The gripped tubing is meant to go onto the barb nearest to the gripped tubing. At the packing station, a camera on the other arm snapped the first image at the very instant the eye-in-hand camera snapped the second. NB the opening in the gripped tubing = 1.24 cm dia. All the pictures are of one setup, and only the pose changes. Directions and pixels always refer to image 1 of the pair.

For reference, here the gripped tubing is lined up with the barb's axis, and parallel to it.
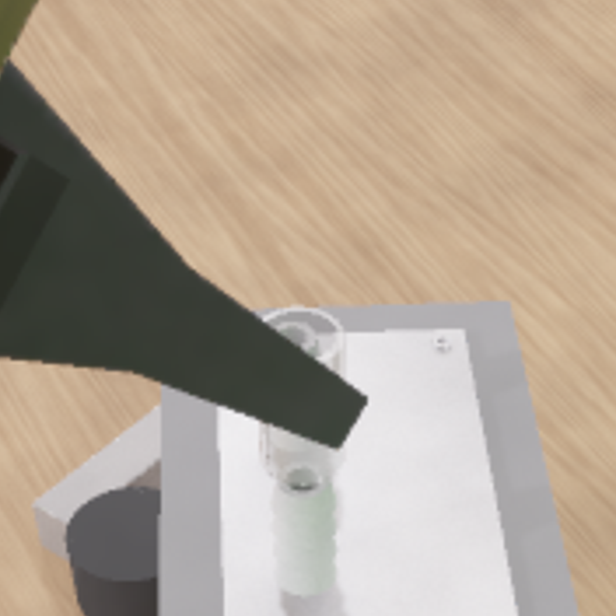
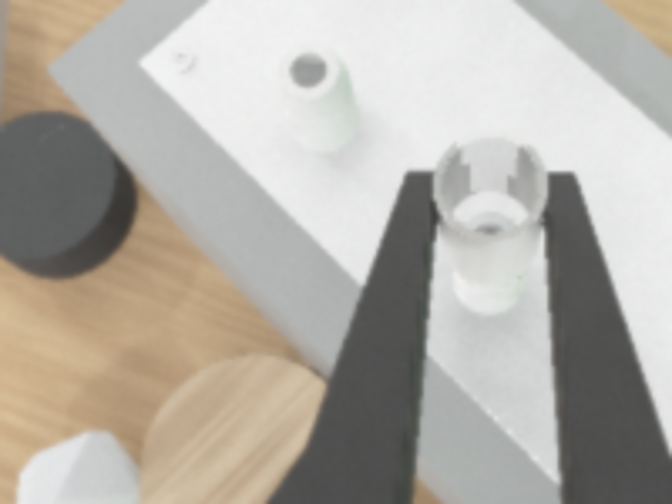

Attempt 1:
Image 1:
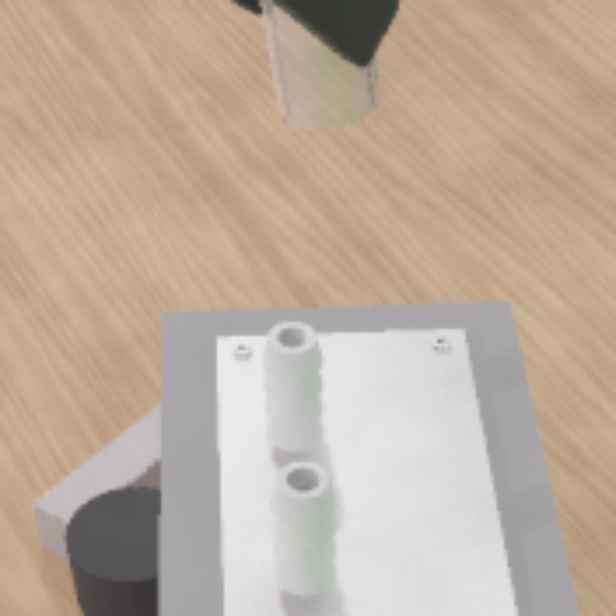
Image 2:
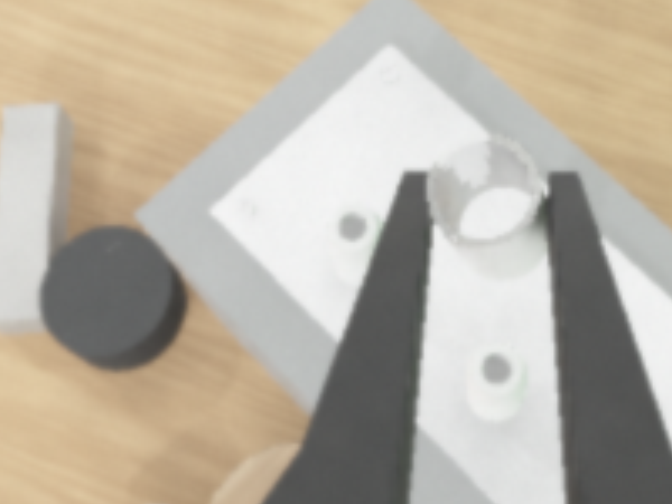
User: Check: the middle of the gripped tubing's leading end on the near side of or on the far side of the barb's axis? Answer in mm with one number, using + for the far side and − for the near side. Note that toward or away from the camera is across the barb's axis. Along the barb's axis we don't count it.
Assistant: 5.2
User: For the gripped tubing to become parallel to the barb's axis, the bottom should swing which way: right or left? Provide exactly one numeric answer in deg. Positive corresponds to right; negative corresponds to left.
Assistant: -7.4
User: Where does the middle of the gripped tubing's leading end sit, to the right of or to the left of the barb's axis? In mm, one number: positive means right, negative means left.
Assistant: 5.2
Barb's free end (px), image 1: (303, 479)
